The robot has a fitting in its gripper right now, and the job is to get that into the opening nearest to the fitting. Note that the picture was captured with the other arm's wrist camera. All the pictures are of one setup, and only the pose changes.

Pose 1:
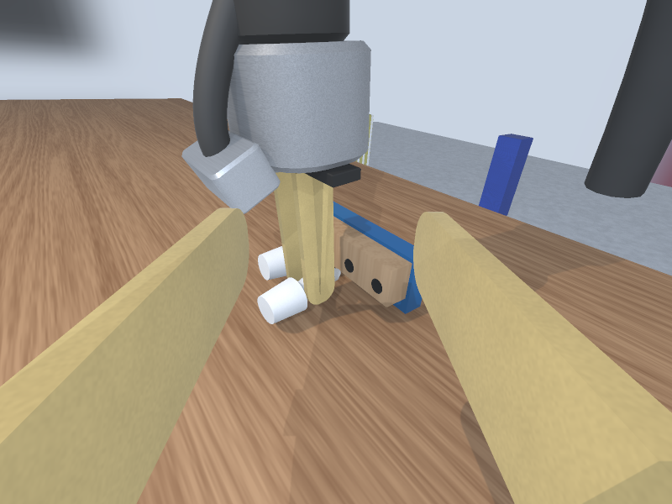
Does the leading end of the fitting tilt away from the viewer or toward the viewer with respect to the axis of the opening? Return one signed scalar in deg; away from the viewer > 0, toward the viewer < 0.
2

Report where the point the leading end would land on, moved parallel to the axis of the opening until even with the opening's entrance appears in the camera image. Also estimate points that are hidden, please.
(349, 267)

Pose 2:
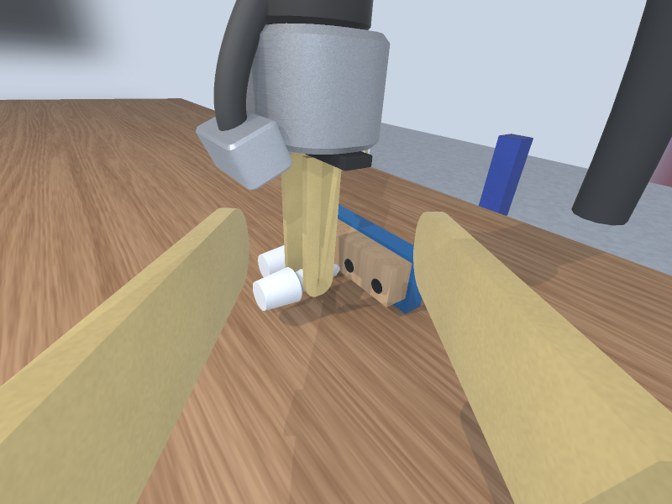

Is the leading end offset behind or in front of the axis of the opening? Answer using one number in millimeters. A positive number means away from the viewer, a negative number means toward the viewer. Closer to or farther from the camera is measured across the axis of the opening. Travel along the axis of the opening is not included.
-1.2

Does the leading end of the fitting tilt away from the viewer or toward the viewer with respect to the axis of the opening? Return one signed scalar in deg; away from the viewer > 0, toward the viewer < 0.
1

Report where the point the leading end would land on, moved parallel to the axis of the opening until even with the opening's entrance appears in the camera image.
(349, 263)

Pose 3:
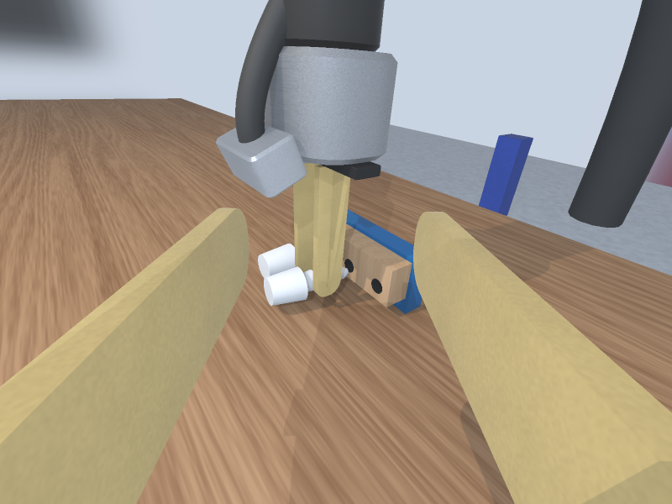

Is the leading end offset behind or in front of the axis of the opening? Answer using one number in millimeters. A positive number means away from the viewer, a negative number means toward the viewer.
4.8

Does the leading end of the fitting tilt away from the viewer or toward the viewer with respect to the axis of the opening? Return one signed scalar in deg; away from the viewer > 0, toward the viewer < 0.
-5

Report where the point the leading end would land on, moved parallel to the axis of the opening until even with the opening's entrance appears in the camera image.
(347, 270)

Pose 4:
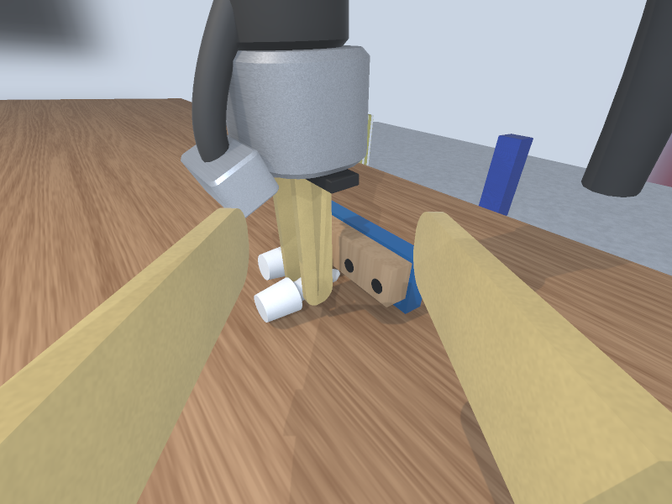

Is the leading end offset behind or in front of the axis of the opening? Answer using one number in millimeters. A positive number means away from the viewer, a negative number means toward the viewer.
0.9

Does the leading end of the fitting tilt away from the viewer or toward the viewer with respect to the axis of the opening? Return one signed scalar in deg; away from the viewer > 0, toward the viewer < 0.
-4

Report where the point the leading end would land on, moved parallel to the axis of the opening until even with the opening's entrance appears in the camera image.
(349, 268)

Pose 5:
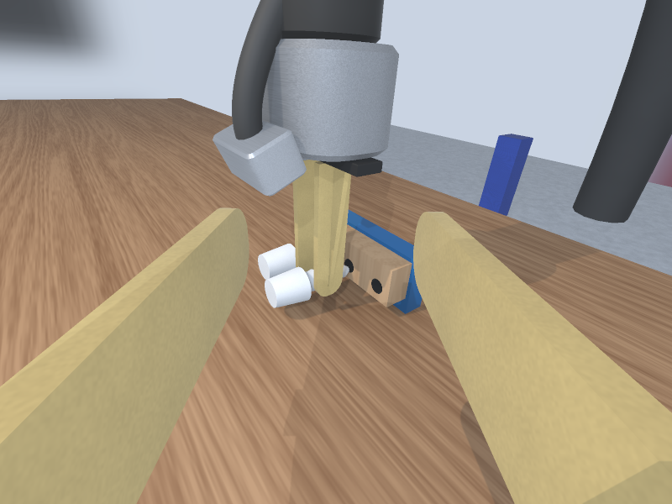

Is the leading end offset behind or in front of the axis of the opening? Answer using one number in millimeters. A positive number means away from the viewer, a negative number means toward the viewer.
1.5

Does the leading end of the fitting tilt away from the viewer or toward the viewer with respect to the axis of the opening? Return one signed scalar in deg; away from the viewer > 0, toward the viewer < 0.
-2

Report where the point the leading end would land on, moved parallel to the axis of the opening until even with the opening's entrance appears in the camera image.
(348, 268)

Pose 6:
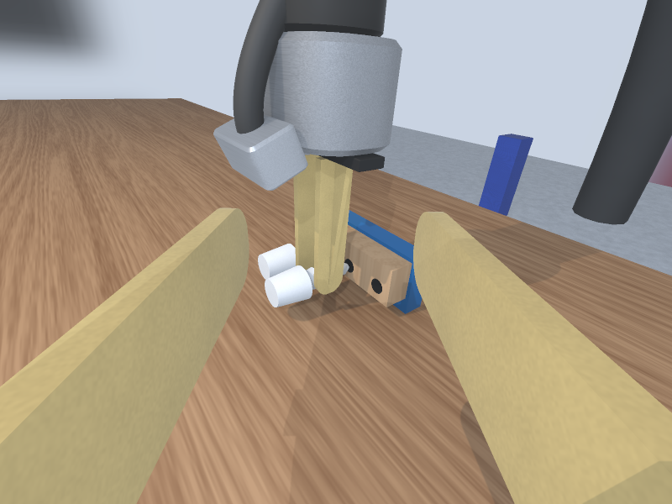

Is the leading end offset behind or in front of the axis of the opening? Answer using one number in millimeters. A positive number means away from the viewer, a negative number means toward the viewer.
0.0

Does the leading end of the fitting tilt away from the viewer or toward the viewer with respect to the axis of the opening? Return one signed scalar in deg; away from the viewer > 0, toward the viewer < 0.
0

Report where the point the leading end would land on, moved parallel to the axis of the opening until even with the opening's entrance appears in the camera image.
(349, 265)

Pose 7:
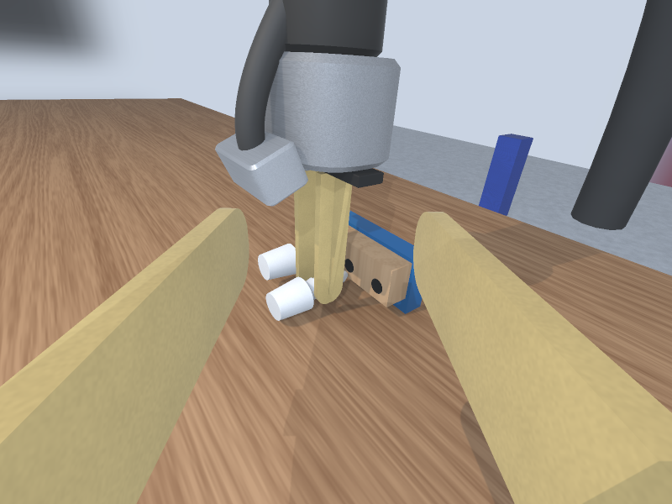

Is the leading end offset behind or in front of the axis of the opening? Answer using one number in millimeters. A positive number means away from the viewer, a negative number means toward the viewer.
4.0

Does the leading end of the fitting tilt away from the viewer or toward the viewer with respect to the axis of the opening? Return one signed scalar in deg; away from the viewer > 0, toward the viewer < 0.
0

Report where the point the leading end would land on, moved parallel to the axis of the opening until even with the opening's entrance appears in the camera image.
(348, 272)

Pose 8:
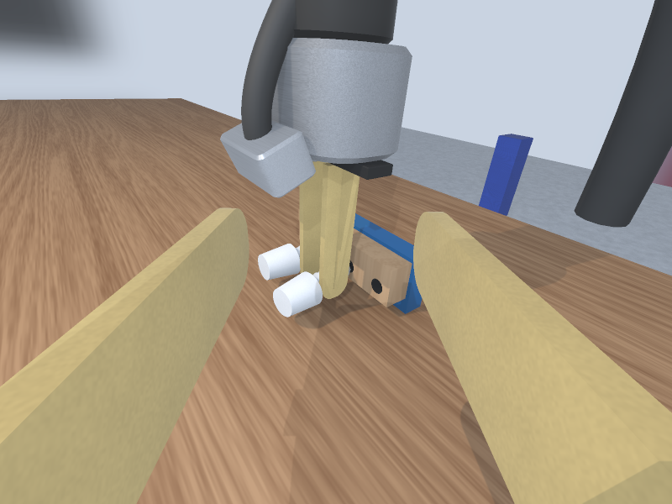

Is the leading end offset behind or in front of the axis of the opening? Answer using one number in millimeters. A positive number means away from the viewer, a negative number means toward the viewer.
1.4

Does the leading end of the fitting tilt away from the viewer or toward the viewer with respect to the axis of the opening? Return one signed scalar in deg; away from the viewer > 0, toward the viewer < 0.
8

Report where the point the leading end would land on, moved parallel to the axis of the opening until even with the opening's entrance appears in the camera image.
(348, 268)
